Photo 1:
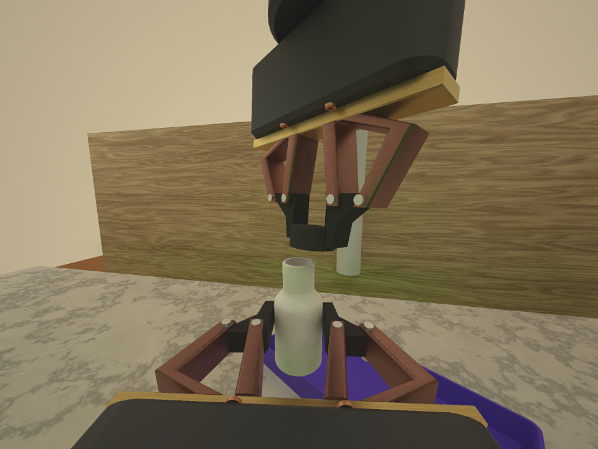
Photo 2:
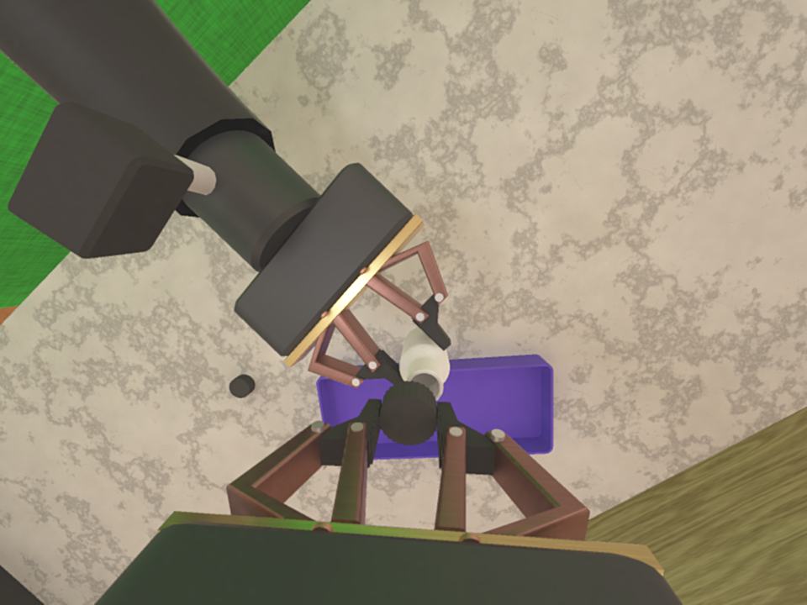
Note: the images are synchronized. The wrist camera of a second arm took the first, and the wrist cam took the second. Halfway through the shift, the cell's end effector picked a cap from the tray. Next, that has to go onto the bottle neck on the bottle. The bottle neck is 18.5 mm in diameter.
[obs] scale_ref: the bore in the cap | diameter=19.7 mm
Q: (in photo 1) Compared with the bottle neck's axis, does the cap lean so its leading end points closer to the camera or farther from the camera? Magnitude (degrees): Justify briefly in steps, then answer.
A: If it were straight, the cap would be seen about 76° from end-on
It's seen about 81° from end-on
Its tail end leans 81 - 76 = 5° farther from the camera, so its leading end points closer to the camera
Answer: Closer, 5 degrees

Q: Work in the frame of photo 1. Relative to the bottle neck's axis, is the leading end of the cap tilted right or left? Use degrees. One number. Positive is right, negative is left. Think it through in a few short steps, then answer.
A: Leading end at (311, 247)
10 mm back along its center line: (313, 229)
If it were straight, that would be at (311, 229)
The difference has a component of 1.5 px right
At about 1.81 px/mm, that's 1.5 / 1.81 = 0.8 mm
Its tail end leans asin(0.8 / 10) = 5° that way, so its leading end points left
Answer: -5

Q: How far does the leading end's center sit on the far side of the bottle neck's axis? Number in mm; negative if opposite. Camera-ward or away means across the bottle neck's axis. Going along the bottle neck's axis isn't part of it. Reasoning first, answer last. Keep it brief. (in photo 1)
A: Photo 1: leading end at (311, 247), bottle neck at (298, 261)
Photo 2: leading end at (409, 404), bottle neck at (424, 387)
Let g be the gap along the axis, d the offset away from photo 1's camera, and s the offset to the right in photo 1
s ≈ 7.5 mm
In photo 1 it looks 8.0 mm out along the axis: 0.95 g + 0.31 d - 0.01 s = 8.0
In photo 2 it looks -6.9 mm across the axis (right is positive): 0.73 d - 0.68 s = -6.9
Solving: g = 9.3 mm, d = -2.5 mm
Answer: -2.5
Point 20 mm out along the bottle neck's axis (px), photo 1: (298, 227)
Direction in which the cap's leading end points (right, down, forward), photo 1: [-0.09, 0.99, 0.06]
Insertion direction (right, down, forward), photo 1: [0.00, 0.99, 0.14]
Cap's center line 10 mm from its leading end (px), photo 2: (408, 419)
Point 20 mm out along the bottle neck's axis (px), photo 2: (424, 409)
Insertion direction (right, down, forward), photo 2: [0.07, -0.18, 0.98]
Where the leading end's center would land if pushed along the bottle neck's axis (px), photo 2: (410, 394)
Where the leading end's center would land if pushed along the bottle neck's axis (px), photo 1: (311, 263)

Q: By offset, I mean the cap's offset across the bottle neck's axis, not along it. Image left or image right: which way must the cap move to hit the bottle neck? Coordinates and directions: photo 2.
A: Image right

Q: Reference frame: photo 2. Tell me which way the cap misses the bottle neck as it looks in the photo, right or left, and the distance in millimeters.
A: Left, 6.7 millimeters

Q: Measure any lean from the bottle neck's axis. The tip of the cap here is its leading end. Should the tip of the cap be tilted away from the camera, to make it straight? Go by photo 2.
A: Yes
